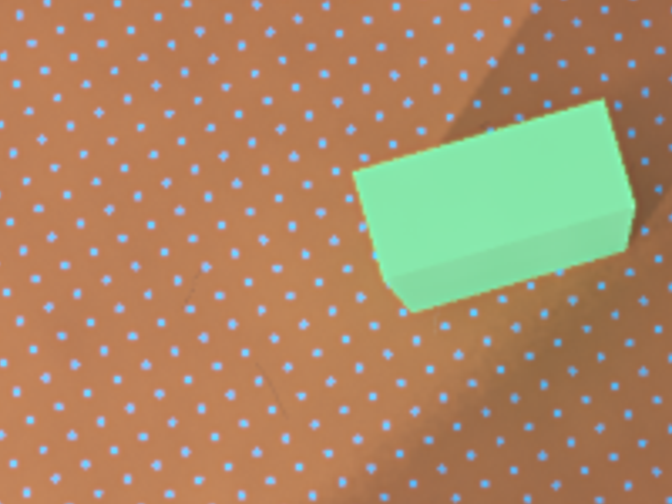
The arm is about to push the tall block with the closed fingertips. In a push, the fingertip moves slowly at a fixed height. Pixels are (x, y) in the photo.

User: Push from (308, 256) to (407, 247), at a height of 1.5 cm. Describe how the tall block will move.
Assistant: It slides along with almost no turn.
